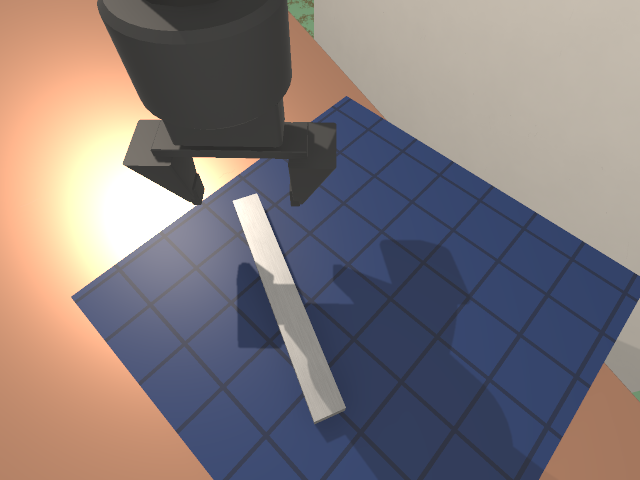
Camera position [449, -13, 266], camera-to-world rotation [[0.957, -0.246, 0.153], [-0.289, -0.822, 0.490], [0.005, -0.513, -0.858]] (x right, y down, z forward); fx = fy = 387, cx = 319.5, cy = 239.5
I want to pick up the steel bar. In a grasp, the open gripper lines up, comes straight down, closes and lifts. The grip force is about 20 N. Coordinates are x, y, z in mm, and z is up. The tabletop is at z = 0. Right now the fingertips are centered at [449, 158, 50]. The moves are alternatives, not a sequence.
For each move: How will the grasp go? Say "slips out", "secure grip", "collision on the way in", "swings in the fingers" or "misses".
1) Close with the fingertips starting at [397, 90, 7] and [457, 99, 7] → collision on the way in
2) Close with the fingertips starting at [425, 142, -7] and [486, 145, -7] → collision on the way in
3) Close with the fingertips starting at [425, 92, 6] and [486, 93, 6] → secure grip
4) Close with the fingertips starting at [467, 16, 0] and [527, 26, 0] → collision on the way in
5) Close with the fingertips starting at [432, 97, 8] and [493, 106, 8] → secure grip
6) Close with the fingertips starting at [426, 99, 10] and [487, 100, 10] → secure grip
